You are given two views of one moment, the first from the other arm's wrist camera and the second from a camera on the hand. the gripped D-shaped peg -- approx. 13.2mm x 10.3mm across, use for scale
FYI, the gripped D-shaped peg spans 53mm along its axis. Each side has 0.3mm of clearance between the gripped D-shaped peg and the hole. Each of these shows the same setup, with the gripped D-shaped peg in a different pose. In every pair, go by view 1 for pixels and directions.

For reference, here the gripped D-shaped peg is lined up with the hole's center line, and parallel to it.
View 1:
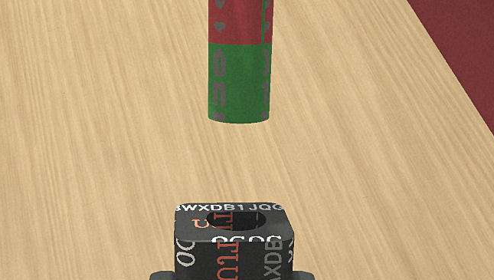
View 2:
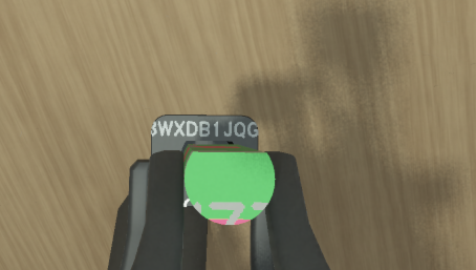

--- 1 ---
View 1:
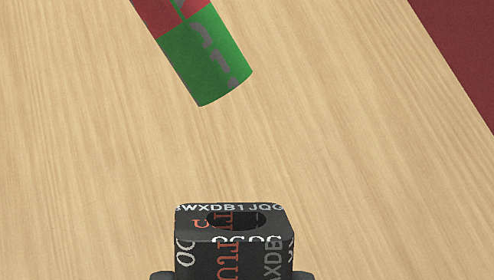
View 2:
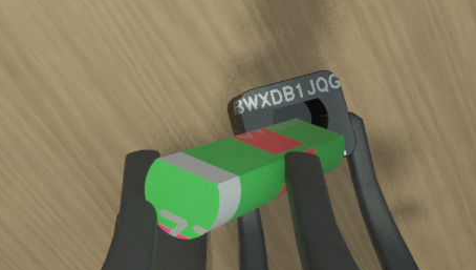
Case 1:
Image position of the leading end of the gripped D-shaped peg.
(224, 88)
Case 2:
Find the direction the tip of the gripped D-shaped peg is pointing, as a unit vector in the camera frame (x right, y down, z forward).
[0.54, 0.79, 0.28]
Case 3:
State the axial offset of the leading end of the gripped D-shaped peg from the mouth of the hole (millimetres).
30.7 mm
